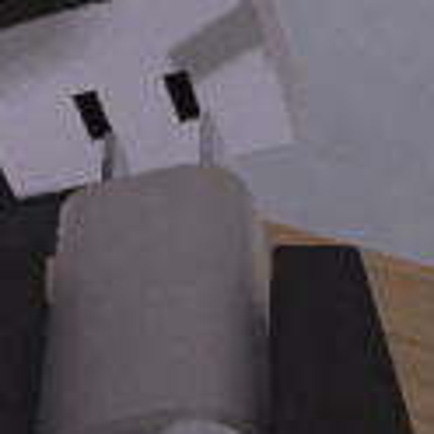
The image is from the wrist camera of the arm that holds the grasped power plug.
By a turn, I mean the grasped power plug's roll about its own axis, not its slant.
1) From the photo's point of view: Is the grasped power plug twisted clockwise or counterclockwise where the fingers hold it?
Counterclockwise
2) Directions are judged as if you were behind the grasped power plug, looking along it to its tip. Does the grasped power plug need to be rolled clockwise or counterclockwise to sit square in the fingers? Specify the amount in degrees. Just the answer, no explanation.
Clockwise, 17°
